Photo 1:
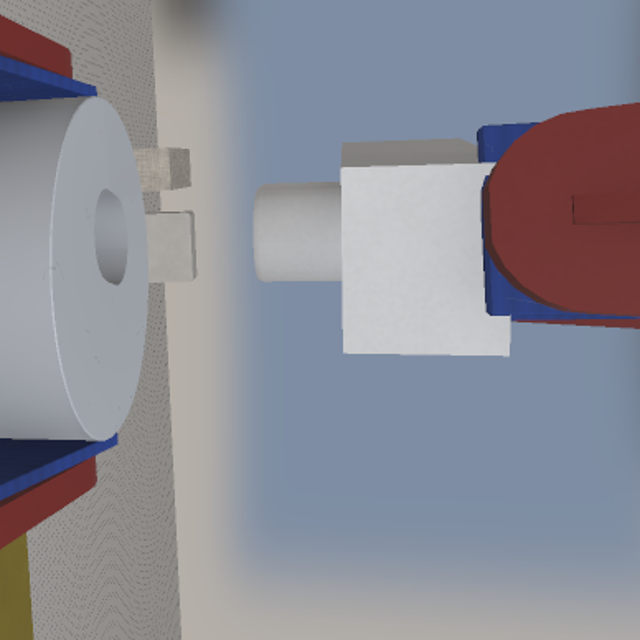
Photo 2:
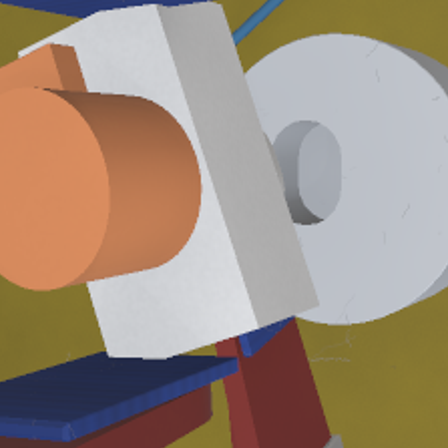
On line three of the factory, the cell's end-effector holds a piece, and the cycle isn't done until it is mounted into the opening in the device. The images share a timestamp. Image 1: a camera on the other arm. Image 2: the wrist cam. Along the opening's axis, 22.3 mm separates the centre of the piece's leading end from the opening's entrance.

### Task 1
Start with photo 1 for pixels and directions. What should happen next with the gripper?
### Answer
Twist the piece 20° clockwise, as seen from its rear end. Then push it straight in.

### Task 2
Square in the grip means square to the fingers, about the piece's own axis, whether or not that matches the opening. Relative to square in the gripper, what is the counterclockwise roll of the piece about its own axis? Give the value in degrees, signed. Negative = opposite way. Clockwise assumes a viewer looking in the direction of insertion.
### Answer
17
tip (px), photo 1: (259, 231)
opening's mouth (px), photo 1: (112, 237)
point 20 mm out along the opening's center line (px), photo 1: (243, 234)
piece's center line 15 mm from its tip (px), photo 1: (365, 230)
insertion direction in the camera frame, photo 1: [-0.98, 0.03, 0.20]
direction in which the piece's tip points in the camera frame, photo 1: [-0.98, 0.01, 0.21]
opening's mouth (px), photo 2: (305, 172)
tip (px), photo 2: (242, 175)
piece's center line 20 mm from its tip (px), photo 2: (175, 180)
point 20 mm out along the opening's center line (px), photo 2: (251, 175)
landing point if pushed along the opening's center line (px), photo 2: (303, 172)
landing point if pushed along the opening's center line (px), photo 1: (112, 235)
